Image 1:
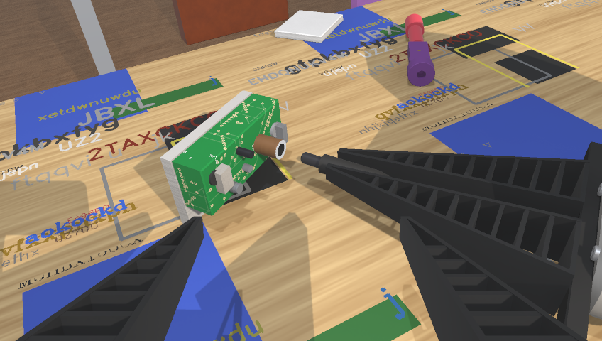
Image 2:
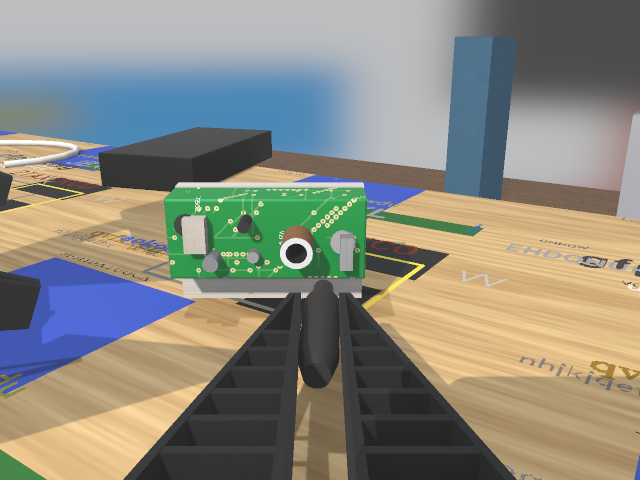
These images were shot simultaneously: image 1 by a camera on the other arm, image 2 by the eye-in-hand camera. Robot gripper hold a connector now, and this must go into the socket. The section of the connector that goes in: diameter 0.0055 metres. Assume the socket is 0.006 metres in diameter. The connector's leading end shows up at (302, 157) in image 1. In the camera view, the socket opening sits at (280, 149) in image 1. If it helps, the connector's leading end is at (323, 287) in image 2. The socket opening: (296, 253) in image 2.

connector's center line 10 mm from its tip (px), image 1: (321, 162)
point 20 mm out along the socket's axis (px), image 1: (319, 160)
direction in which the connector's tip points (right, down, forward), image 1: [-0.85, -0.29, 0.44]
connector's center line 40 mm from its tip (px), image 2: (317, 362)
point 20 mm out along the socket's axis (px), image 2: (293, 281)
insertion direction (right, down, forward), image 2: [0.00, -0.32, 0.95]
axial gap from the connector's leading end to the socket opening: 6.7 mm
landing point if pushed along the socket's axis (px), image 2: (323, 278)
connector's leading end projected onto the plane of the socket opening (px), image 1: (290, 153)
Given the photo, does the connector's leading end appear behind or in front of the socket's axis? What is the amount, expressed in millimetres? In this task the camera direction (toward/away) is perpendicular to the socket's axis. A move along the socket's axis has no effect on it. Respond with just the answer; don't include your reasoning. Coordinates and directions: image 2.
behind, 7.1 mm
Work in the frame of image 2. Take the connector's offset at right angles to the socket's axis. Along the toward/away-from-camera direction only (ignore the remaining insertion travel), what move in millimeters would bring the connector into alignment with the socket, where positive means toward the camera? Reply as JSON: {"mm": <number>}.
{"mm": 7.1}
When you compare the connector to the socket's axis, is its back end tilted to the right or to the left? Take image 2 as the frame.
left
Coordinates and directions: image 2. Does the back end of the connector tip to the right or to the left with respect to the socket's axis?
left
